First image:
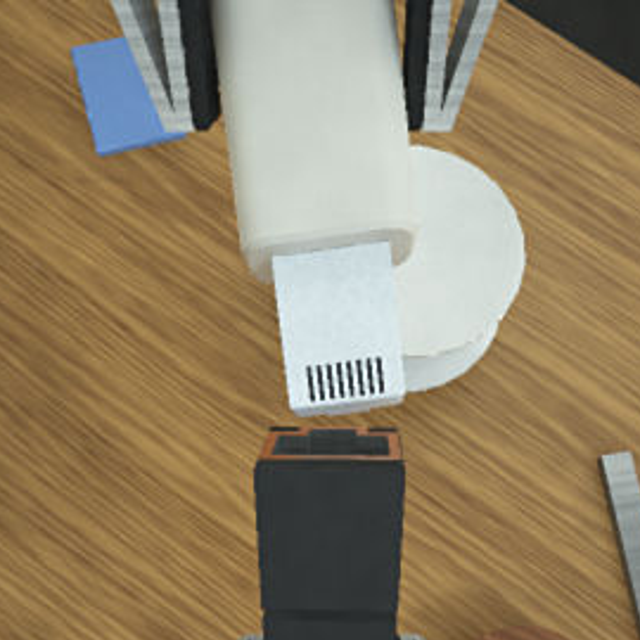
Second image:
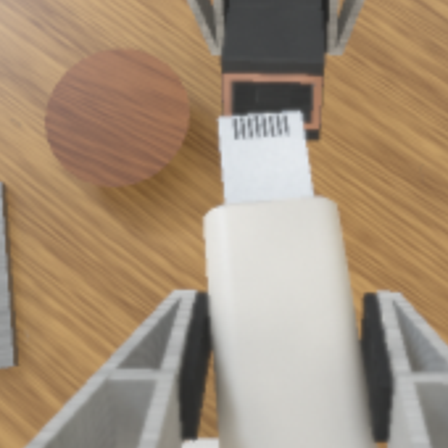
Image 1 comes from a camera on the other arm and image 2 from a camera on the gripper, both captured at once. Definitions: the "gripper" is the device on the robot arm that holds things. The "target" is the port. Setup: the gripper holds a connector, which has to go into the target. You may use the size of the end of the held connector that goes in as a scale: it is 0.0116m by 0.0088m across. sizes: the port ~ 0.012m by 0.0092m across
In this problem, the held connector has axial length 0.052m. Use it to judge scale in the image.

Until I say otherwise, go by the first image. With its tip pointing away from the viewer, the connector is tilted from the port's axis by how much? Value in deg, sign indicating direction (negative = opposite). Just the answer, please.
-22
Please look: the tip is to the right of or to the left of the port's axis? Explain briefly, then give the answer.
Tip at (348, 407), port at (331, 445)
Gap along the axis ≈ 3.5 mm
Pushed straight in, it lands at (348, 439)
Its miss has a component of 16.5 px to the right
Scale that way ≈ 9.41 px/mm
Offset = 16.5 / 9.41 = 1.8 mm
Answer: Right
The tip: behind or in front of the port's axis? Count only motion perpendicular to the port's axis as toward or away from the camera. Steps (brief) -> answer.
The first image: tip at (348, 407), port at (331, 445)
The second image: tip at (259, 126), port at (272, 102)
Let g be the gap along the axis, d the offset away from the first image's camera, and s the offset to the right in the first image
s ≈ 1.7 mm
In the first image it looks 3.9 mm out along the axis: 0.95 g + 0.3 d = 3.9
In the second image it looks 3.5 mm out along the axis: 0.54 g + 0.84 d + 0.04 s = 3.5
Solving: g = 3.5 mm, d = 1.8 mm
Answer: Behind
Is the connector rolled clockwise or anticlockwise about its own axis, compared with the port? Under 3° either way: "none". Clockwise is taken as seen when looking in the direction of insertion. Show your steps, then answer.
Across its tip, its midline runs from (293, 414) to (403, 399)
Matched to the port, that would run from (294, 414) to (403, 399)
So it's rolled about 1° anticlockwise
Answer: none
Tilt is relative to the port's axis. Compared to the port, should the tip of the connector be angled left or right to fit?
Left.
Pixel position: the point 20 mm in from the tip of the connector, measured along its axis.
(325, 208)
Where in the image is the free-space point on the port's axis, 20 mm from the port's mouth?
(331, 231)
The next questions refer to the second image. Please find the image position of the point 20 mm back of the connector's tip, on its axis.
(274, 254)
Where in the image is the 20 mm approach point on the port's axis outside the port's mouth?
(268, 189)
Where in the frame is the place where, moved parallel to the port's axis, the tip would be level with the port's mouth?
(260, 112)
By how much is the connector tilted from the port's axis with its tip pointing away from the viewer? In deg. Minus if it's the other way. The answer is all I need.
-22
